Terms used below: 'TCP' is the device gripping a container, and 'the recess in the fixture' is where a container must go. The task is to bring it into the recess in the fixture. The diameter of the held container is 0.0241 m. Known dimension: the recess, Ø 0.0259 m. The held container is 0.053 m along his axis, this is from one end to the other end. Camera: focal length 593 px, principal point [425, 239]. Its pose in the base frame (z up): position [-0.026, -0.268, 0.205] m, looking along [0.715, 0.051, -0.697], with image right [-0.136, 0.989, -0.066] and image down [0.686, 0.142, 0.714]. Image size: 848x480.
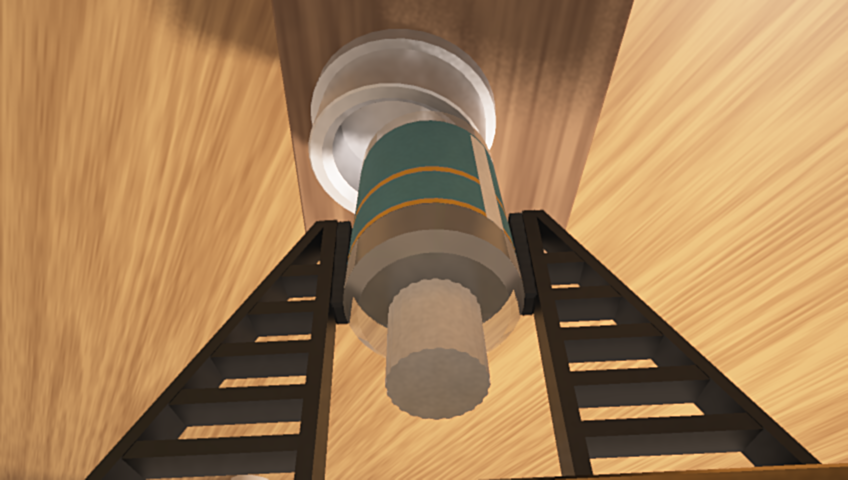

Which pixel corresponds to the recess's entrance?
[396, 163]
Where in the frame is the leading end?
[427, 167]
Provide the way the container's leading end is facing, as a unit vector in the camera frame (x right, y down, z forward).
[-0.02, -0.57, 0.82]
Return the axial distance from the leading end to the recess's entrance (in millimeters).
3.9 mm
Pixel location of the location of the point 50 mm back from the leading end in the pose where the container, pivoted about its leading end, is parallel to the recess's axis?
[402, 411]
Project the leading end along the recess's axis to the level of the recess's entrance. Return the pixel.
[428, 154]
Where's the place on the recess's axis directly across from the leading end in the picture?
[394, 175]
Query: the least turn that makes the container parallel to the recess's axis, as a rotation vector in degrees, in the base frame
[3, 12, 0]
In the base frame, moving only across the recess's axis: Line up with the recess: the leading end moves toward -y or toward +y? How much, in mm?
-y, 5.8 mm
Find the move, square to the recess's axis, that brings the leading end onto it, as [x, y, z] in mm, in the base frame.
[3.2, -5.8, 0.0]
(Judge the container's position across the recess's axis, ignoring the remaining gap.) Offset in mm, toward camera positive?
3.1 mm
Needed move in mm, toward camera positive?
-3.1 mm
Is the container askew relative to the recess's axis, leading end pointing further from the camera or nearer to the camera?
Further
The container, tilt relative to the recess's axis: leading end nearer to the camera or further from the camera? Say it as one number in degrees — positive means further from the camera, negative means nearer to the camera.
12
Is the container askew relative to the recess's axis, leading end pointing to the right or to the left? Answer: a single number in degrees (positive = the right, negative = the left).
-4
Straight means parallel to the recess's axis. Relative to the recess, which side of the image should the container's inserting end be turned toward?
Right
